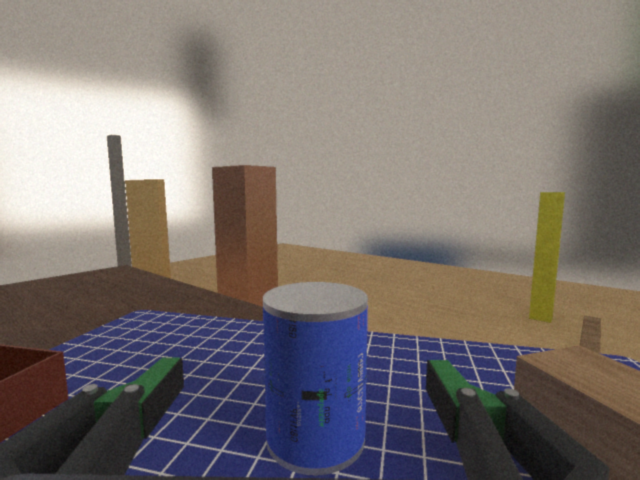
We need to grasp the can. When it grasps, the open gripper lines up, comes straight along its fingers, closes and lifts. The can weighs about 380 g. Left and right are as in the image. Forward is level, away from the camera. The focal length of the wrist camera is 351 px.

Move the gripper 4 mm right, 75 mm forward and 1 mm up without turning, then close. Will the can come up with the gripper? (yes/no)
no

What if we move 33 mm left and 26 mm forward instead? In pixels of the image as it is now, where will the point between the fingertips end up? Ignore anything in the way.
[242, 346]

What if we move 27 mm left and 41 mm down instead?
[245, 457]

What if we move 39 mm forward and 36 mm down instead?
[307, 397]
